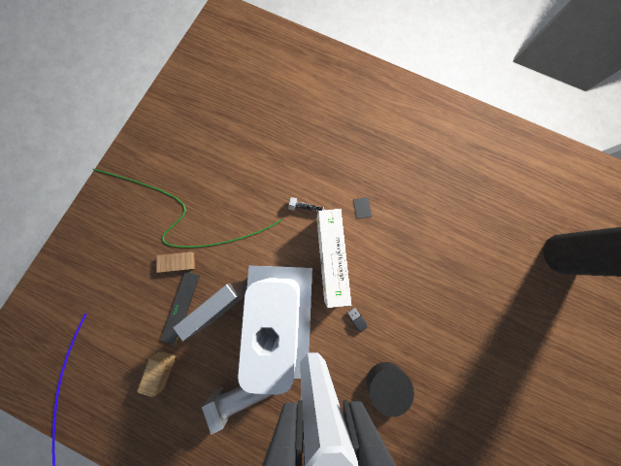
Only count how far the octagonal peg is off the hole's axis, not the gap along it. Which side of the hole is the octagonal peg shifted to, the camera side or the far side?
The far side, 8 mm.
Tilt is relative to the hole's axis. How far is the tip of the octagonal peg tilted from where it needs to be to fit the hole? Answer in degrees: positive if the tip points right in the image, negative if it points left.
-2°
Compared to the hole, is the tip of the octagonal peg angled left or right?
Left.
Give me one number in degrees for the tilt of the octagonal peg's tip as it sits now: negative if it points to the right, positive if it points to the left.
+2°
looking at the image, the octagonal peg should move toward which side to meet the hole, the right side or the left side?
the left side
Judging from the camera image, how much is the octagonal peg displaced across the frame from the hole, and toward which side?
40 mm toward the right
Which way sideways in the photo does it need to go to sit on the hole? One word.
left
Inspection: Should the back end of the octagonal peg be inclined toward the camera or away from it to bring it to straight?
The back end should be inclined 2° away from the camera.
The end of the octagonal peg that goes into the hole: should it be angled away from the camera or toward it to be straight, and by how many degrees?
Toward the camera, 2°
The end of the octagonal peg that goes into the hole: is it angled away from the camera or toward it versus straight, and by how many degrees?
Away from the camera, 2°
